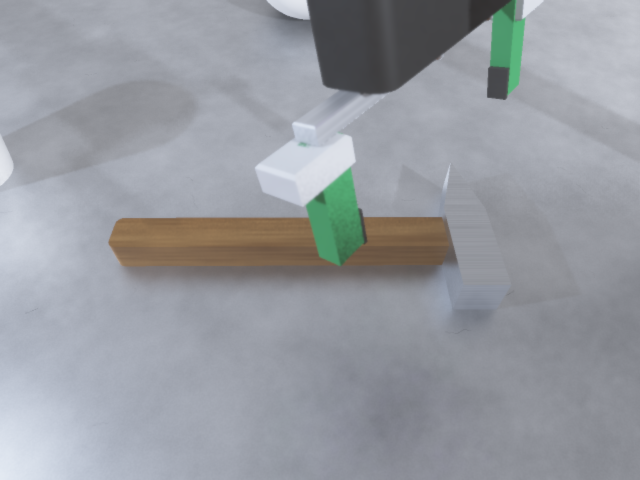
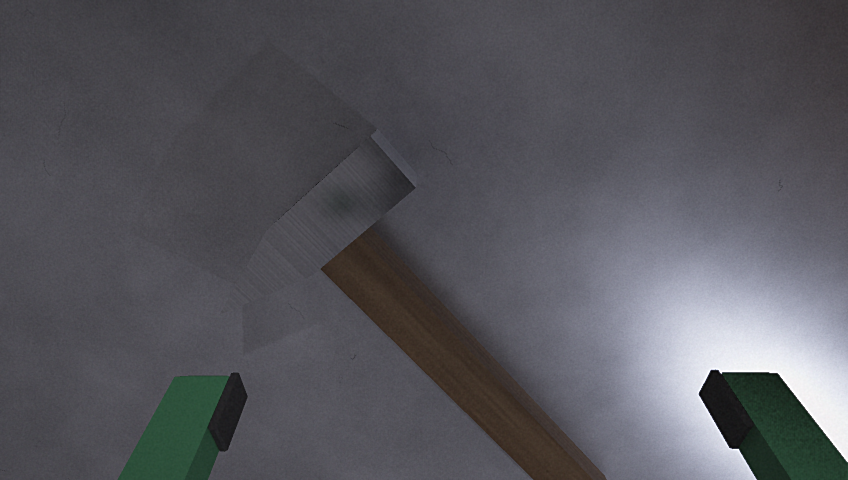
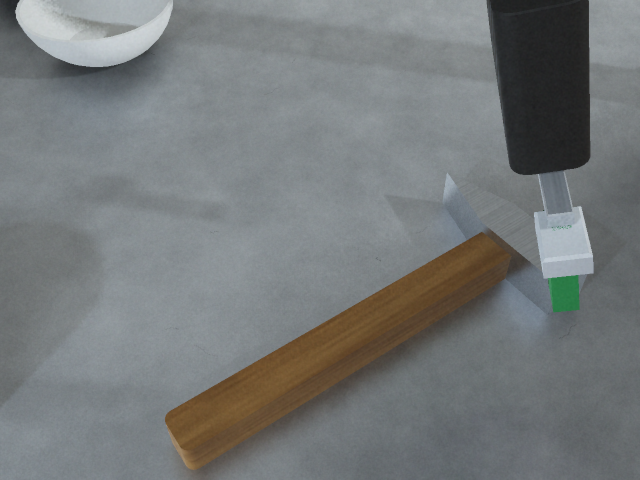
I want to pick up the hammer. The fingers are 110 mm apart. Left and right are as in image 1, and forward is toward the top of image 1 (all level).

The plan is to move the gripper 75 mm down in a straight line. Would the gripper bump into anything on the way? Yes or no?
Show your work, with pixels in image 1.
Path of the gripper's tip: [437, 158] to [407, 266]
Height above the table: 110 mm to 35 mm
Nothing is in the way.
Answer: No
